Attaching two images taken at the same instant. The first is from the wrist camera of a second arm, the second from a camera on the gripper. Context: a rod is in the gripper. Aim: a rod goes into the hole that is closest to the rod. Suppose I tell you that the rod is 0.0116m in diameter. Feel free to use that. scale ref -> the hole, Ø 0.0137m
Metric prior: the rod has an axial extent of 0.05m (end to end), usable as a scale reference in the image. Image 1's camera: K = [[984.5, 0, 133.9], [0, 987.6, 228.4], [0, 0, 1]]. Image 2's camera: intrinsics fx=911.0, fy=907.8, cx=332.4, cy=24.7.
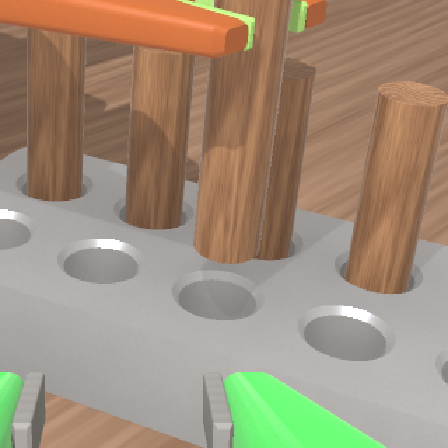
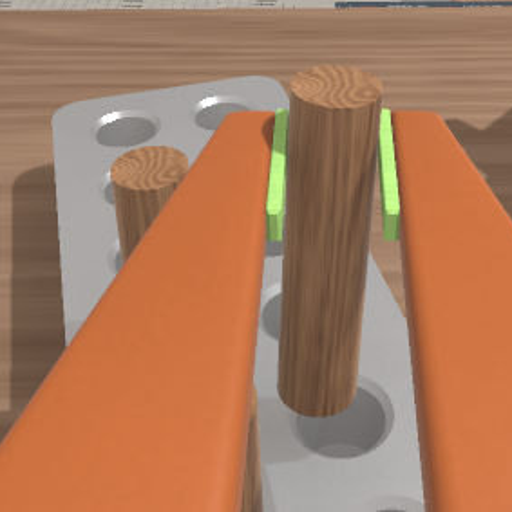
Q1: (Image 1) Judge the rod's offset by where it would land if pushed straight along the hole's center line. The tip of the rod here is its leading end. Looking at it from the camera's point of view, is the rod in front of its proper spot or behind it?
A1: behind
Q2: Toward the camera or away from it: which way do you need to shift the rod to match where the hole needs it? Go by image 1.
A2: Toward
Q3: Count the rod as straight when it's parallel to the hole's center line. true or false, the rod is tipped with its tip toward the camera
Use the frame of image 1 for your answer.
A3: false
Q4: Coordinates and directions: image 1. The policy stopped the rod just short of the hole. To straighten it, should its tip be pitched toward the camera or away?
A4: Its tip should be pitched toward the camera.
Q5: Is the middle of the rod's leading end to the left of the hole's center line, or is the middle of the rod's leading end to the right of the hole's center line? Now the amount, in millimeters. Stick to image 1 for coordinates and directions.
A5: right, 0.5 mm
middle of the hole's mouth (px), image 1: [217, 294]
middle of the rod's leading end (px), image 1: [226, 244]
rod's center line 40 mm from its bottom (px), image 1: [250, 26]
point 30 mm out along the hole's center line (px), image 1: [235, 135]
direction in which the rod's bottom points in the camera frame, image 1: [-0.04, 0.84, 0.54]
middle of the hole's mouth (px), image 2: [341, 413]
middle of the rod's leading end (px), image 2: [316, 386]
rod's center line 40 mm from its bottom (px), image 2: [332, 151]
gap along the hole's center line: 7.8 mm
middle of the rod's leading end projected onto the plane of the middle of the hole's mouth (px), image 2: [317, 423]
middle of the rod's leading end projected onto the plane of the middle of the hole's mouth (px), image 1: [222, 282]
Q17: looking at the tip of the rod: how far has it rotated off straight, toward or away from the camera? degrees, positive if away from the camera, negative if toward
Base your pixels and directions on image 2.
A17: -2.4°
